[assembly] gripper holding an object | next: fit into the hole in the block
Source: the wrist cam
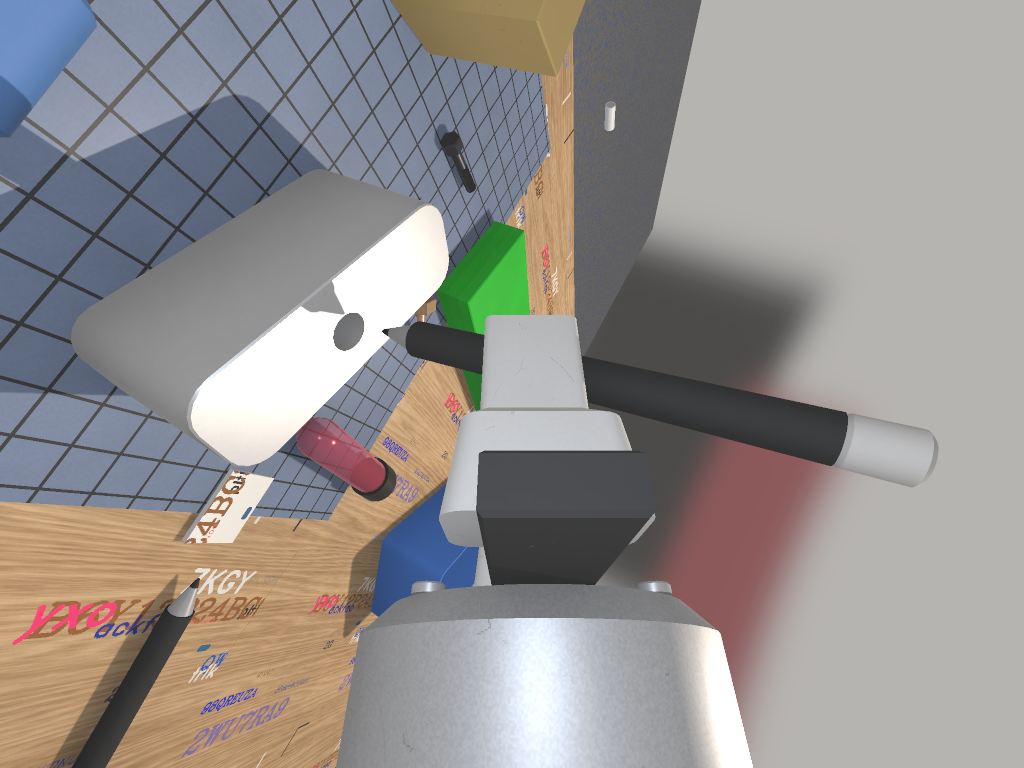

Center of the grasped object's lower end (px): x=383, y=331
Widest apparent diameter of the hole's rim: 41 px
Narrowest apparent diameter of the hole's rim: 28 px
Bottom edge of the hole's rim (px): x=340, y=350
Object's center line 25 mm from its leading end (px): x=448, y=346
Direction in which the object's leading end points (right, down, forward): [-0.87, -0.23, 0.43]
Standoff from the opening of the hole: 10.2 mm
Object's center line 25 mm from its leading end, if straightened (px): x=449, y=361
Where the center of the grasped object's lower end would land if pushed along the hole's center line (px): x=358, y=319

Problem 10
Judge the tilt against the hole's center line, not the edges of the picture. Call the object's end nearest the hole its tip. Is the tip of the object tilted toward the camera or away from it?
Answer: away

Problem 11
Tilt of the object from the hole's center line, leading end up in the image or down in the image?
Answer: Down

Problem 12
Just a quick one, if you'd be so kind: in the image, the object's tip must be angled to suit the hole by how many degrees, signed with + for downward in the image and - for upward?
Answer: -8°

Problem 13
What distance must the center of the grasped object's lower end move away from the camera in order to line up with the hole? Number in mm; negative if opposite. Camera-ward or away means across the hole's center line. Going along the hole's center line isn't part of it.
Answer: -1.4

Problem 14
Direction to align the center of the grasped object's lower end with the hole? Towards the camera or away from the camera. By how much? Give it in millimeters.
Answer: 1.4 mm towards

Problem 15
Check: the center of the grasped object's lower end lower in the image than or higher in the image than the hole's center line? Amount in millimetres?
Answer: 4.7 mm higher
